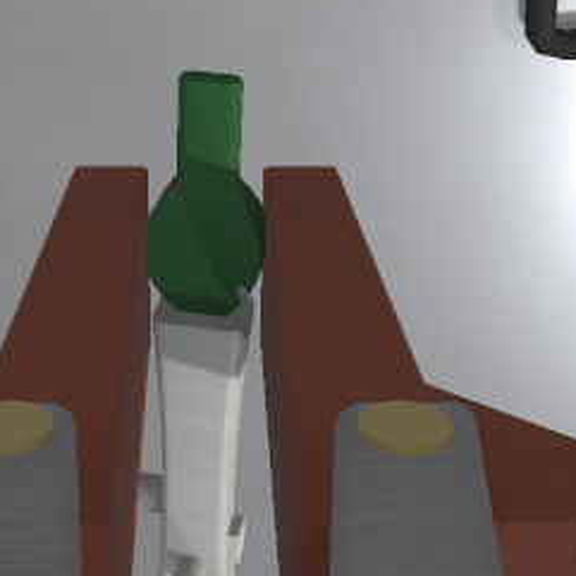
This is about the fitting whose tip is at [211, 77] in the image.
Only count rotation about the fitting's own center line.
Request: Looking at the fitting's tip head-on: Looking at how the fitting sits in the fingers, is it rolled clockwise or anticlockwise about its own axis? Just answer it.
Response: Clockwise
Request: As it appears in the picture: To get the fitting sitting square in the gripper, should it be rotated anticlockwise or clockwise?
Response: Anticlockwise
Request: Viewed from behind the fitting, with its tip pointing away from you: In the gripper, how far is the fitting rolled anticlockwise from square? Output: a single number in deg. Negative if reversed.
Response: 12
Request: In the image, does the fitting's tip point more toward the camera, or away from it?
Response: Toward
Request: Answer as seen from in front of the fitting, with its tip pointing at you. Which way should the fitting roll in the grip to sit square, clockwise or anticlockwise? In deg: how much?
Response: Anticlockwise, 12°
